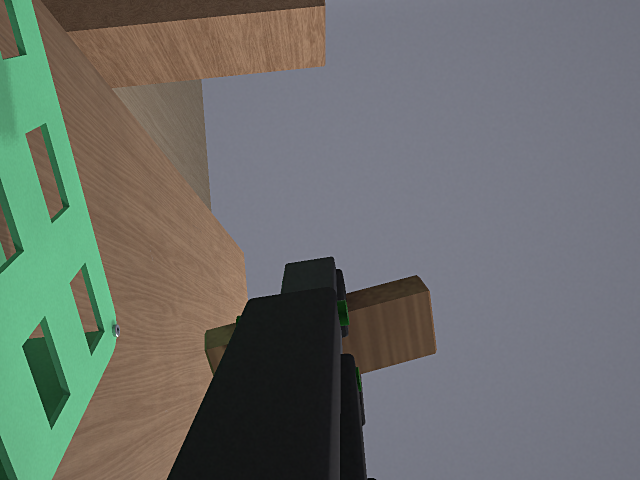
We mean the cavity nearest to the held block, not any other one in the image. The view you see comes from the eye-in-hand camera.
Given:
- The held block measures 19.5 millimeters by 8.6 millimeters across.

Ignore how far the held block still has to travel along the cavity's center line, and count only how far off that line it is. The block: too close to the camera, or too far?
Too close

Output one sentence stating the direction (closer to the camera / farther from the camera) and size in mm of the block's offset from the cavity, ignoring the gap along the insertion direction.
The block is 2 mm closer to the camera.

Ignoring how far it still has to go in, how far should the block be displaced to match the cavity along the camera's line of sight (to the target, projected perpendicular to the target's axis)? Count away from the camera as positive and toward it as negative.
+2 mm

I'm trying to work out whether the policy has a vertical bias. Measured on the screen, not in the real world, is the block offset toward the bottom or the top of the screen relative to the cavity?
Bottom

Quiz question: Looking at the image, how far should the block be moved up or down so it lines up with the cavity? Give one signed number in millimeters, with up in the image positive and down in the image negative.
+5 mm

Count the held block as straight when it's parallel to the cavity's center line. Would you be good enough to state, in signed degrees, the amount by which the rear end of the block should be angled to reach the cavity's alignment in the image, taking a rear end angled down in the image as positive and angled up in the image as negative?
+9°

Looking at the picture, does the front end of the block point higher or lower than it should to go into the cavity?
lower

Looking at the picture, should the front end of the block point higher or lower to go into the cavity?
higher

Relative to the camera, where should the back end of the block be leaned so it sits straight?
Toward the camera

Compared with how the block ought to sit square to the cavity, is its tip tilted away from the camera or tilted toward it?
Toward it

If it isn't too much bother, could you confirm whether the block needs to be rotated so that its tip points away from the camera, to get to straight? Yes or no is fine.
Yes
